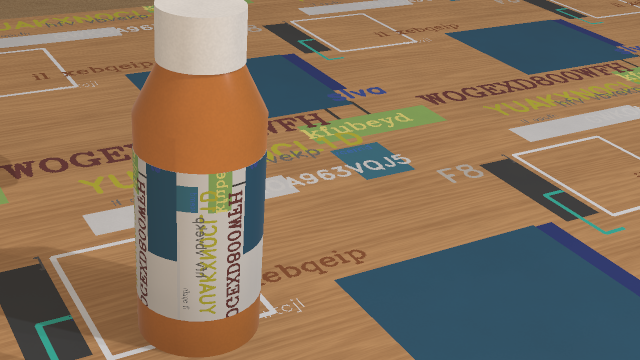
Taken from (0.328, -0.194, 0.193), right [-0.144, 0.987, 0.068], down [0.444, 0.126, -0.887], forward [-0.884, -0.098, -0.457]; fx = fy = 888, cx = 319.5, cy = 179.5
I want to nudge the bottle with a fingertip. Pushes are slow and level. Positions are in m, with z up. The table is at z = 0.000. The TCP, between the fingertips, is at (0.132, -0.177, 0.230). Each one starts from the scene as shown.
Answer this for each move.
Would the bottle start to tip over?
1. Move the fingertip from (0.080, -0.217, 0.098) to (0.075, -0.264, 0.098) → Yes.
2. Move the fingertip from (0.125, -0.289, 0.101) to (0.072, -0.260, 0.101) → Yes.
